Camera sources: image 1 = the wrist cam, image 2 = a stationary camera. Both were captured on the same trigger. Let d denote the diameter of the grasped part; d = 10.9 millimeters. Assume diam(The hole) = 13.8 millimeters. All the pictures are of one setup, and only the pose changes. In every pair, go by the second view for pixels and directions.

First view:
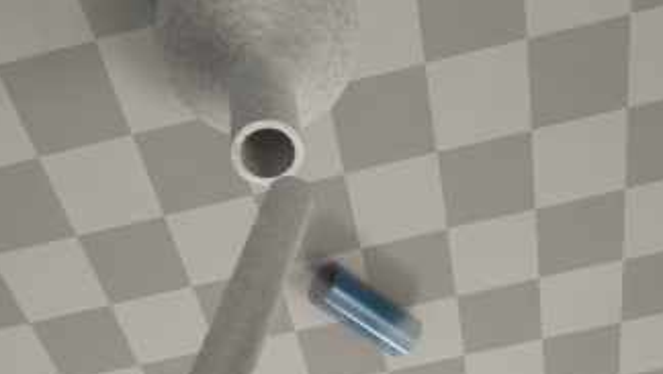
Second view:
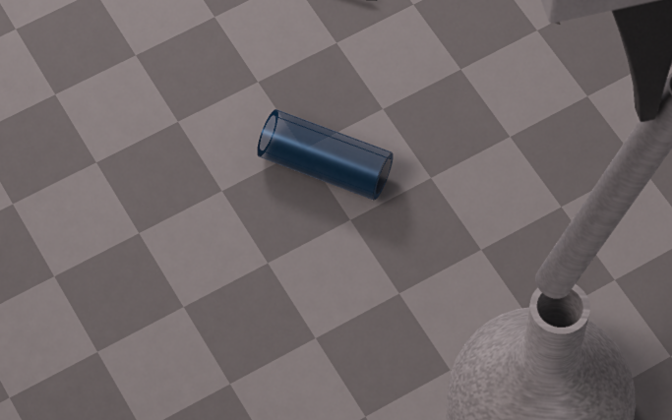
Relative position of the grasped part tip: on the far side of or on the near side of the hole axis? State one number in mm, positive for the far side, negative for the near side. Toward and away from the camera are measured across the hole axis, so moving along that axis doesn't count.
-3.1

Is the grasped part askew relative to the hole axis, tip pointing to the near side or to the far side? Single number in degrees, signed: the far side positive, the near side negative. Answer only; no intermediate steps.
-7.2

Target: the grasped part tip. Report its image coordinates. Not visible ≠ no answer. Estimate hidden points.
(553, 282)

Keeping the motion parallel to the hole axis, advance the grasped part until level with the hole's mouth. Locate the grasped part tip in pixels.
(547, 313)

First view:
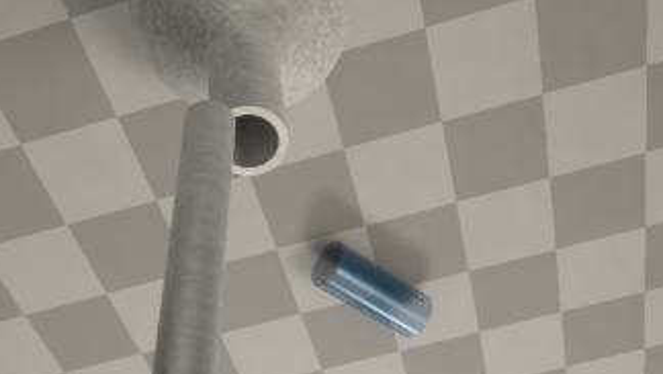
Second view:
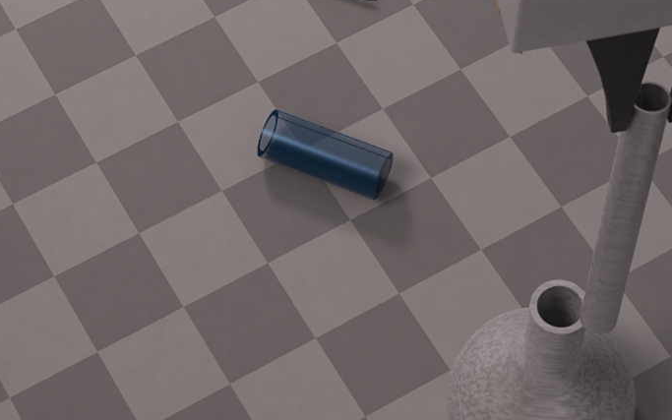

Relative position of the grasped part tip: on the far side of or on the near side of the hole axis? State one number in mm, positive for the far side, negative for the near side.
-4.2

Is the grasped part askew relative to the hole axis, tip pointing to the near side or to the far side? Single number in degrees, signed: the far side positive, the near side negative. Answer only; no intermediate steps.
-9.7

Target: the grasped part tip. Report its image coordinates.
(598, 318)

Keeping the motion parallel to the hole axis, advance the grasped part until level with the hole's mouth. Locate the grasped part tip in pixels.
(595, 328)

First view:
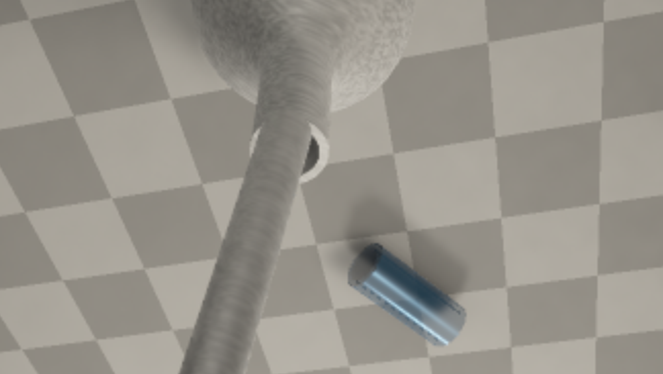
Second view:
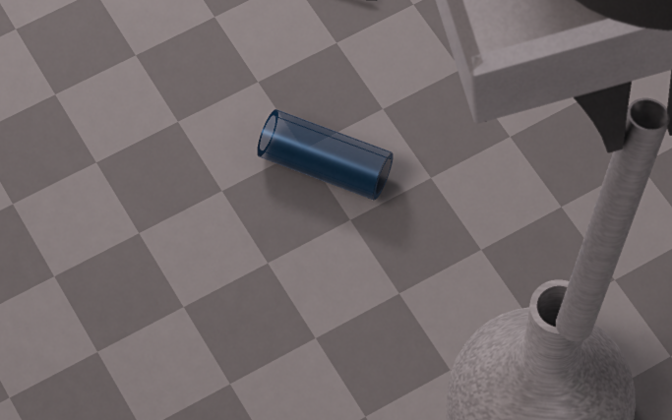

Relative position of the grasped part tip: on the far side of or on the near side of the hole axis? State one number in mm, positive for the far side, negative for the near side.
-8.3

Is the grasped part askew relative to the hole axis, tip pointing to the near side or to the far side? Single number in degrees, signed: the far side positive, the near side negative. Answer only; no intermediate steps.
-9.1

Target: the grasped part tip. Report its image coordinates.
(574, 325)

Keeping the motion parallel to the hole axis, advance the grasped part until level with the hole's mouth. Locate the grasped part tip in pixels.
(571, 335)

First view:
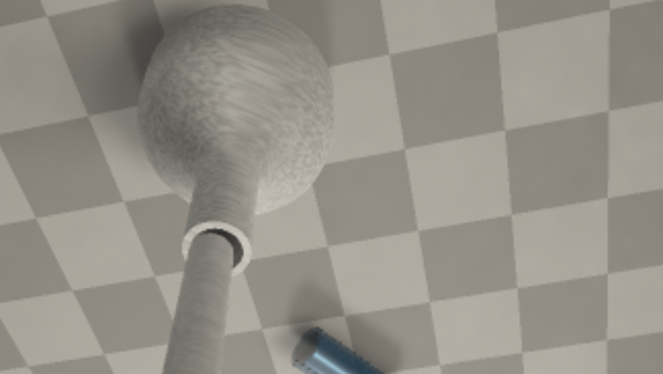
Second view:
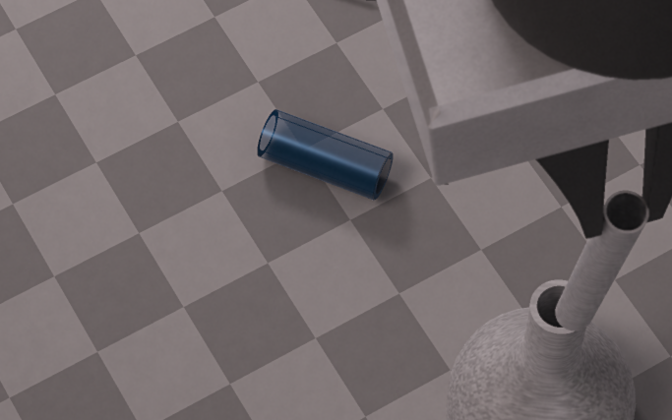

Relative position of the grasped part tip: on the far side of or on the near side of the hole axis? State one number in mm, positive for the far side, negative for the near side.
-8.1

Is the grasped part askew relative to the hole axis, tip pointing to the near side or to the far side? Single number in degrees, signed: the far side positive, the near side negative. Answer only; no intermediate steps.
10.4

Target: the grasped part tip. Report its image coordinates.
(574, 312)

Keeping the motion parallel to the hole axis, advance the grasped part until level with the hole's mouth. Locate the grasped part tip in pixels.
(569, 334)

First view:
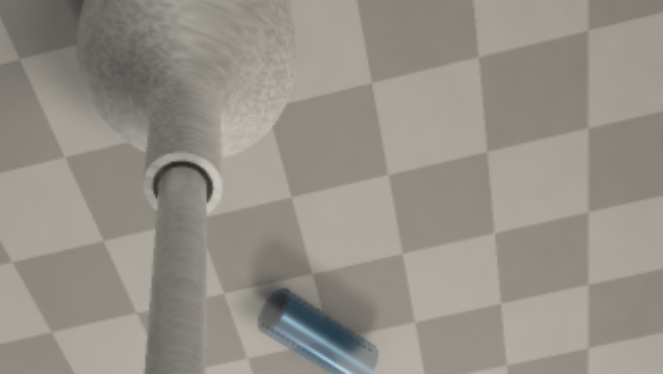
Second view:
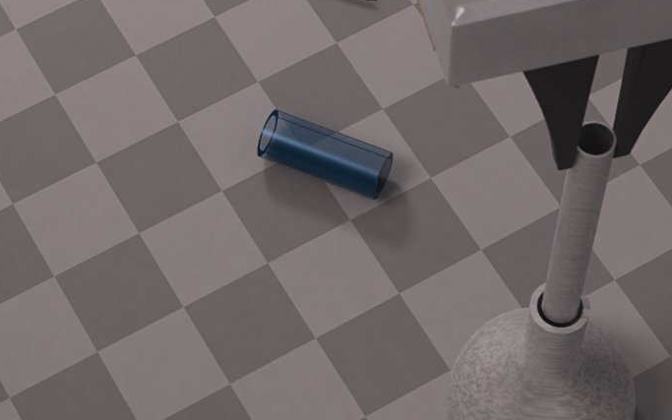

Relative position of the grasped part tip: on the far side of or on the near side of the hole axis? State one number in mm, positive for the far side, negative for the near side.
0.0

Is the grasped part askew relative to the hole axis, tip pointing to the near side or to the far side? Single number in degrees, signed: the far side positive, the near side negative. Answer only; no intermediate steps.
0.0

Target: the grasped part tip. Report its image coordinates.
(560, 306)

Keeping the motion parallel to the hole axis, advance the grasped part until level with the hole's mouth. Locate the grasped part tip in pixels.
(560, 306)
